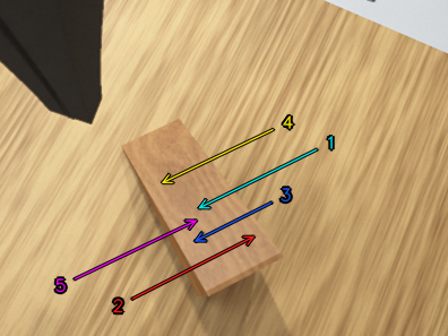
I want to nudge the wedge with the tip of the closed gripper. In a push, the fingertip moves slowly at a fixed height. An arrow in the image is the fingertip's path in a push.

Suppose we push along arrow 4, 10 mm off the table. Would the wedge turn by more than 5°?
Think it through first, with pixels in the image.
The push goes from (273, 129) to (162, 182).
In the image, it goes mostly left.
The center of mass is at (202, 220).
The push's line passes above the center of mass.
Pushing left, above the center of mass, turns it counterclockwise.
Answer: Yes.
